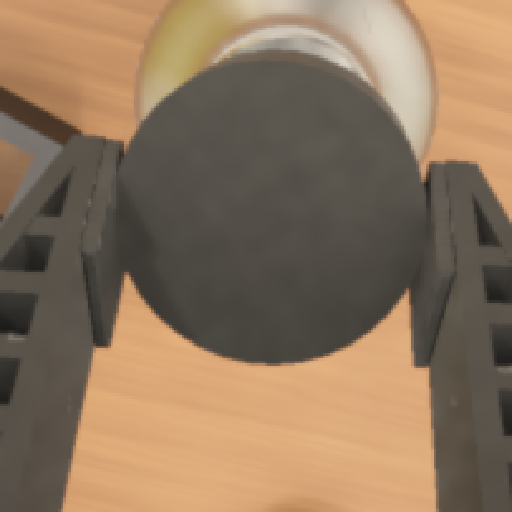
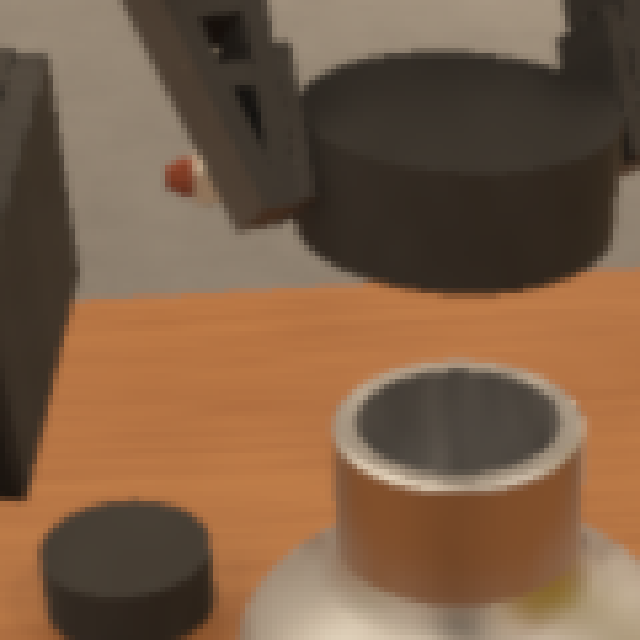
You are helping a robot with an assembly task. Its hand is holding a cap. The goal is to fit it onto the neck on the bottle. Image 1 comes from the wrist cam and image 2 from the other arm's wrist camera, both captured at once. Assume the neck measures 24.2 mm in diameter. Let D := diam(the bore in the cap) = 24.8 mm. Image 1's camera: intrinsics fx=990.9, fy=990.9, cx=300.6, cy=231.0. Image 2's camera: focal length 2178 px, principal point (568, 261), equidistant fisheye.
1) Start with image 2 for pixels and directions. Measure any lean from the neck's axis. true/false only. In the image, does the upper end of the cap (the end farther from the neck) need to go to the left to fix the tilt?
true
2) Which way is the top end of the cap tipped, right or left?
It's tipped right.
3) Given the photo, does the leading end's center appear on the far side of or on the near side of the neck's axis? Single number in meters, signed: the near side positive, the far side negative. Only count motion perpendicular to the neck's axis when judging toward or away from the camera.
-0.003
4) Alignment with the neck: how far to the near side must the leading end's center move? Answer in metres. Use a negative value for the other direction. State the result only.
0.003
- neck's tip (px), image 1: (286, 132)
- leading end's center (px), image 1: (277, 191)
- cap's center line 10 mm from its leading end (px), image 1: (270, 214)
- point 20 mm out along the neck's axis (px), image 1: (285, 165)
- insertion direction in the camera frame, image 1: [-0.01, -0.26, 0.96]
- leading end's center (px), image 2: (453, 225)
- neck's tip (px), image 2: (458, 419)
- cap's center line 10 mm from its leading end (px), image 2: (459, 125)
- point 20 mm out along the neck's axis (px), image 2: (457, 231)
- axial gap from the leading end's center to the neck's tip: 0.019 m
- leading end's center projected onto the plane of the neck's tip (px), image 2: (454, 403)
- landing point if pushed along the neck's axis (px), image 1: (279, 156)
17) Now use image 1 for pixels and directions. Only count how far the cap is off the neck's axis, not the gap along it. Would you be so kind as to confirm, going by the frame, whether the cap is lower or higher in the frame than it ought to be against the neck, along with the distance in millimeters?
Lower, 3 mm
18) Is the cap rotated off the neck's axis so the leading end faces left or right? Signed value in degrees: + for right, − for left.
3
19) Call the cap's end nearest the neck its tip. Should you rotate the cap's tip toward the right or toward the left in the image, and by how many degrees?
Toward the left, 3°
